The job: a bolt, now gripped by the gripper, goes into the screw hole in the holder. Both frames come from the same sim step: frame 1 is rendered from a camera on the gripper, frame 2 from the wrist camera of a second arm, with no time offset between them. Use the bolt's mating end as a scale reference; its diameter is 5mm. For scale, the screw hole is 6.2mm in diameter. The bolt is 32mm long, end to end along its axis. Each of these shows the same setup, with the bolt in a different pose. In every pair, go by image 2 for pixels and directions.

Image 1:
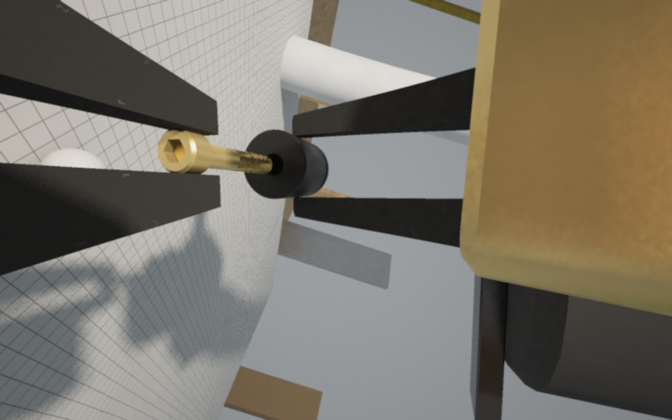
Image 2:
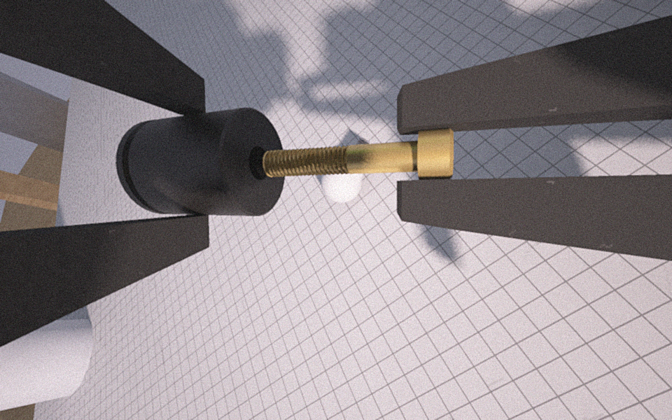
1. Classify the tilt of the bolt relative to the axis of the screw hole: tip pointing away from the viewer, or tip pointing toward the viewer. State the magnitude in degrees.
away, 1 degree
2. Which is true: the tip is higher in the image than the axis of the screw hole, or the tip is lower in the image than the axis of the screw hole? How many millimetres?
0 mm
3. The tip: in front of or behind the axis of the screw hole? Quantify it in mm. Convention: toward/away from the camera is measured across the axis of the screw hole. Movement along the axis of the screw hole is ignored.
behind, 2 mm
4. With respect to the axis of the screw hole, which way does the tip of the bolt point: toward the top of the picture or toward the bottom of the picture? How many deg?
0 degrees
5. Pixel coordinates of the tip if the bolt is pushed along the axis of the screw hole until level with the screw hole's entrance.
(266, 164)
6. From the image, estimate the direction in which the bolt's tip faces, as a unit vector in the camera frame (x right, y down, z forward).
[-0.94, -0.01, 0.35]

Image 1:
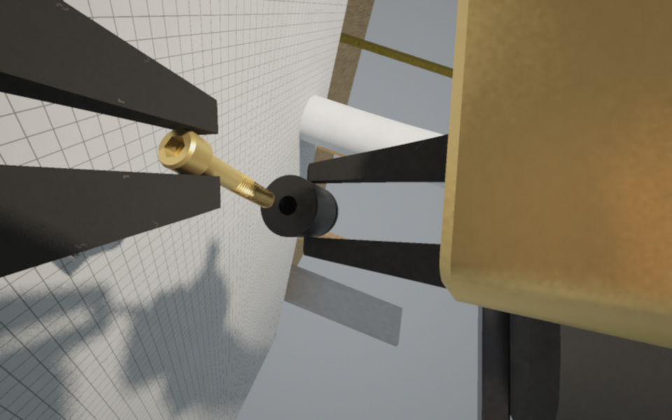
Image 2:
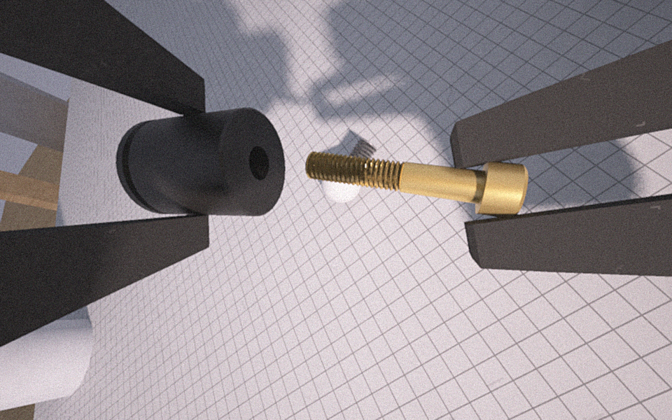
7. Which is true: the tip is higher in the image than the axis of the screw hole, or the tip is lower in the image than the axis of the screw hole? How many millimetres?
lower, 1 mm
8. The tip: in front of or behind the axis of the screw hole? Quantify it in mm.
behind, 2 mm
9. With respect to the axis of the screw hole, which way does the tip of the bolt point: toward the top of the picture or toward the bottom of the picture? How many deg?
up, 9 degrees
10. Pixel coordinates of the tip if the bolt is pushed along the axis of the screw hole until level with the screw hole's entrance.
(264, 167)
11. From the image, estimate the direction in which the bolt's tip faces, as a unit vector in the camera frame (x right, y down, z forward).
[-0.93, -0.17, 0.33]

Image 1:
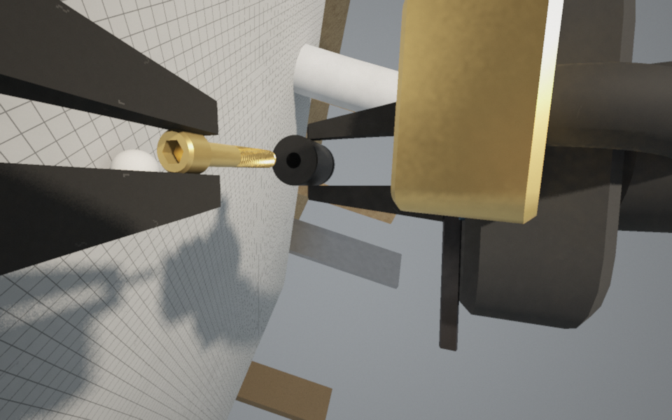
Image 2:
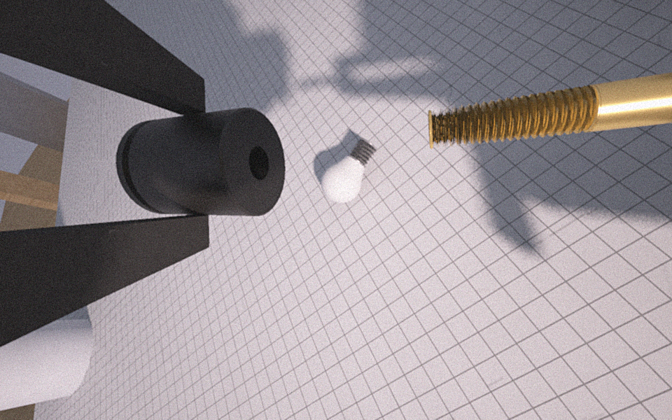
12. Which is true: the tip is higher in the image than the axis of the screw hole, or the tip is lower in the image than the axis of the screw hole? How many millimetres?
higher, 3 mm
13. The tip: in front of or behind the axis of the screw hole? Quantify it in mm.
in front, 5 mm
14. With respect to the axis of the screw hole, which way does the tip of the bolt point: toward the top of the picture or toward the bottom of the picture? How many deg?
down, 3 degrees
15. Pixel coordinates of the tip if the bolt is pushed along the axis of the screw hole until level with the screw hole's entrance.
(238, 145)
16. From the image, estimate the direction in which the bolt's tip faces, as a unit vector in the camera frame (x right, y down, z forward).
[-0.94, 0.04, 0.34]

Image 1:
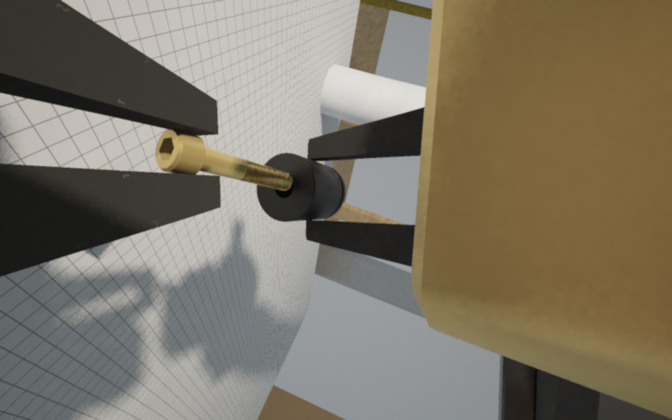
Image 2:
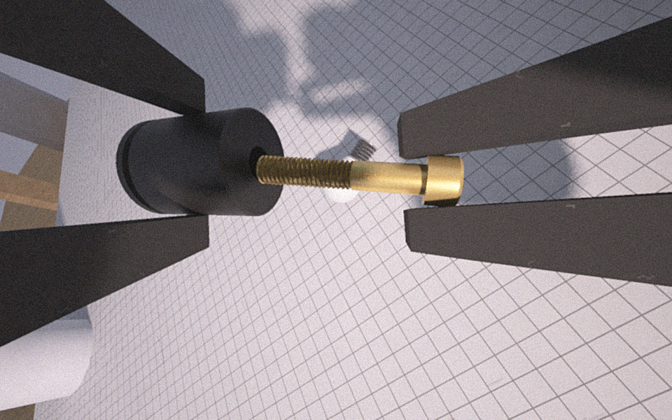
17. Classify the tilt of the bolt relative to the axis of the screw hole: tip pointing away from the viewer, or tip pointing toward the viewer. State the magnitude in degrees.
toward, 6 degrees
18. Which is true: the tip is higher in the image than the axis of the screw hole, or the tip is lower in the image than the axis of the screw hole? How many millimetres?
lower, 1 mm
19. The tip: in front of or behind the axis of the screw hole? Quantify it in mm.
in front, 2 mm
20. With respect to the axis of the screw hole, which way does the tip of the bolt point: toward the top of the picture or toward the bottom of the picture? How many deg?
up, 6 degrees
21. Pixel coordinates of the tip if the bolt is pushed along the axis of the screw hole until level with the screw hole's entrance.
(254, 169)
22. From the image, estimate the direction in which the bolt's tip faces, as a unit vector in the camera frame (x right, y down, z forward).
[-0.97, -0.09, 0.22]

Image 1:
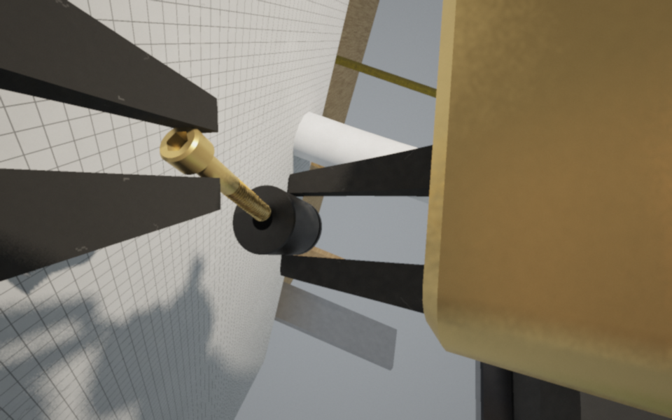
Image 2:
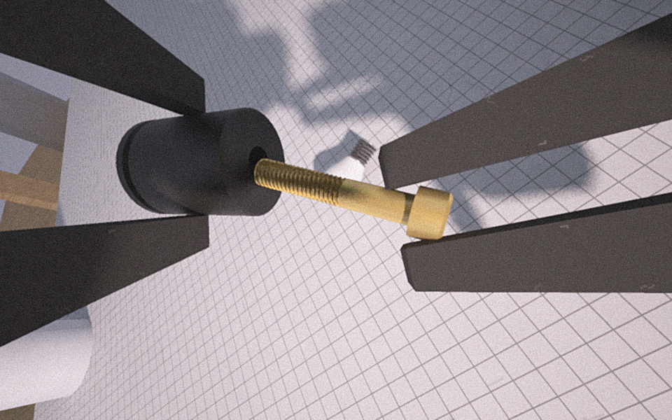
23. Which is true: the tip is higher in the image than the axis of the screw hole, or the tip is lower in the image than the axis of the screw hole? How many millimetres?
lower, 2 mm
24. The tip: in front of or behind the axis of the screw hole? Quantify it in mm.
in front, 1 mm
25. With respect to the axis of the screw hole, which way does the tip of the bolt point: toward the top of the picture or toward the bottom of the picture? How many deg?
up, 14 degrees
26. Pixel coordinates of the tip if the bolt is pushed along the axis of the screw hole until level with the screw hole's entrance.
(258, 171)
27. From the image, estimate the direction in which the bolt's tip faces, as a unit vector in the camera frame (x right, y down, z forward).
[-0.91, -0.26, 0.33]

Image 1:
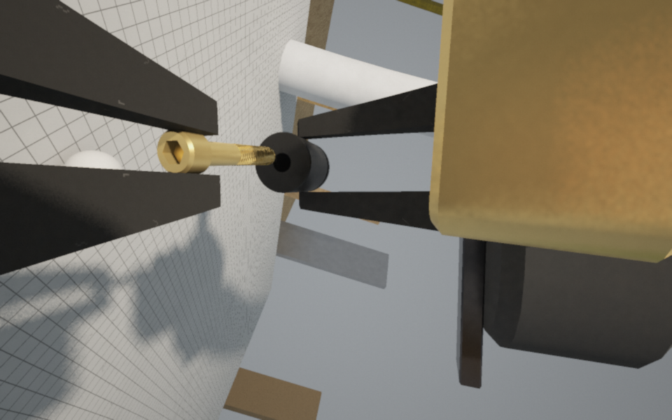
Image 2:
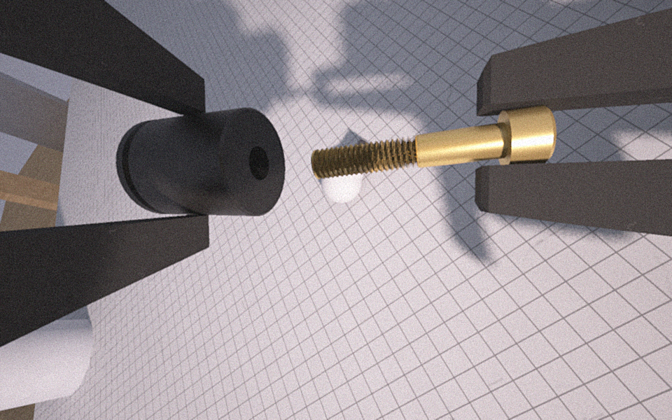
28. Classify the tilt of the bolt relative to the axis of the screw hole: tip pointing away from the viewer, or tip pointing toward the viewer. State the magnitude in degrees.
toward, 3 degrees
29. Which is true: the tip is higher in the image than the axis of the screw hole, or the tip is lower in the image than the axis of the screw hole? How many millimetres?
lower, 1 mm
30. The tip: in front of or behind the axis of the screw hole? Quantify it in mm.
in front, 1 mm
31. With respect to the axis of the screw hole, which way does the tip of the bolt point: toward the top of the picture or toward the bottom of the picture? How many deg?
down, 4 degrees
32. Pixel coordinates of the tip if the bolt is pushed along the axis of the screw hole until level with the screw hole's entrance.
(256, 167)
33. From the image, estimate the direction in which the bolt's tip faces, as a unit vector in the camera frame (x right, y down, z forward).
[-0.95, 0.07, 0.30]
